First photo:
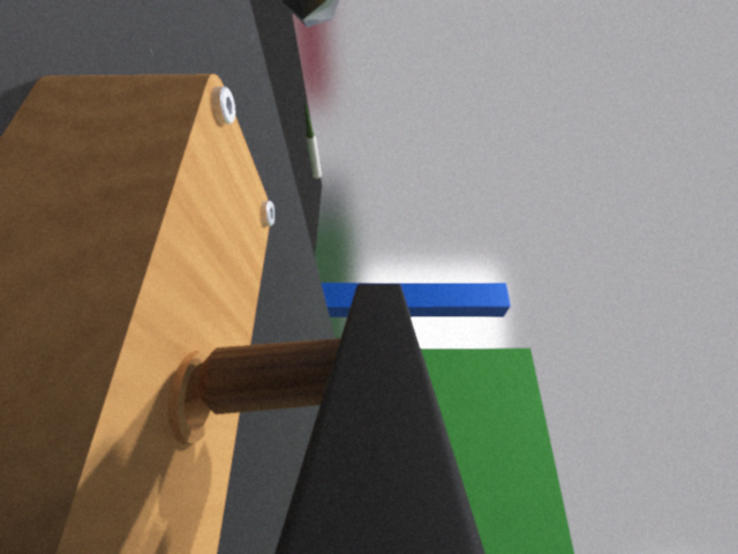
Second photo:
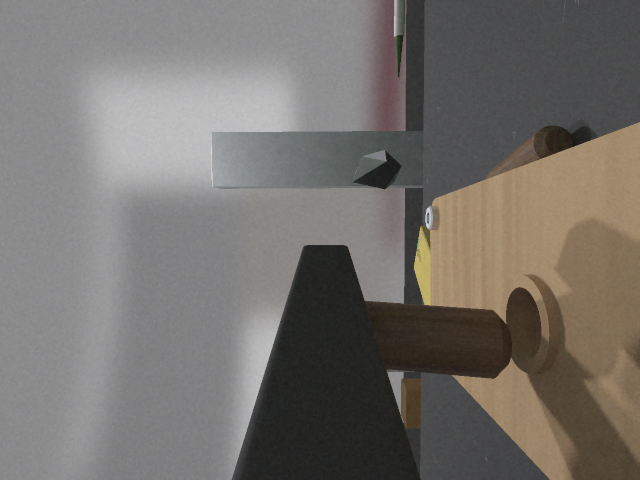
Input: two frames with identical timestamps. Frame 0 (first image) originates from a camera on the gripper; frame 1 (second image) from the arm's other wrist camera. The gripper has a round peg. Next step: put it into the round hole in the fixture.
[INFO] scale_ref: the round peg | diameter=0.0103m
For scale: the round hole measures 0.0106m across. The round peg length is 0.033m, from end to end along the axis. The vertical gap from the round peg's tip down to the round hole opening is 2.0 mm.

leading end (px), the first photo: (206, 381)
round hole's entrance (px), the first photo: (200, 395)
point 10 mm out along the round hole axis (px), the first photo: (261, 395)
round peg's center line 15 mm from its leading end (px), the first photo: (302, 373)
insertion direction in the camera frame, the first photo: [-1.00, 0.00, 0.02]
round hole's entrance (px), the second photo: (522, 322)
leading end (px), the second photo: (504, 344)
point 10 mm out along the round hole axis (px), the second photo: (454, 322)
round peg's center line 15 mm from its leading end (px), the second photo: (404, 336)
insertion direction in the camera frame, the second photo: [1.00, 0.00, -0.01]
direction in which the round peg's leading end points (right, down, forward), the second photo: [0.99, 0.05, -0.11]
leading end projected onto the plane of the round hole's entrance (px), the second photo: (517, 344)
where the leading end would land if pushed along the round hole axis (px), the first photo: (193, 381)
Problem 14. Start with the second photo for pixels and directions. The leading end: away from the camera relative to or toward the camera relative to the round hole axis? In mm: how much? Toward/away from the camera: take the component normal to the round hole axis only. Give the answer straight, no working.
away, 2 mm
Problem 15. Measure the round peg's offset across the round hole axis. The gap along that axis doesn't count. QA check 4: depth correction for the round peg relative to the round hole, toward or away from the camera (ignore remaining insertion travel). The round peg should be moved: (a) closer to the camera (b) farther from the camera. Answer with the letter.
a
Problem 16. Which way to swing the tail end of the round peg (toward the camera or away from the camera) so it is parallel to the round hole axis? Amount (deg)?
toward, 4.8 degrees
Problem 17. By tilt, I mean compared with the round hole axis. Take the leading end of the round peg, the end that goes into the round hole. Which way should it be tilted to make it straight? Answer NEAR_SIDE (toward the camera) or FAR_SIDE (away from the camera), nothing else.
FAR_SIDE
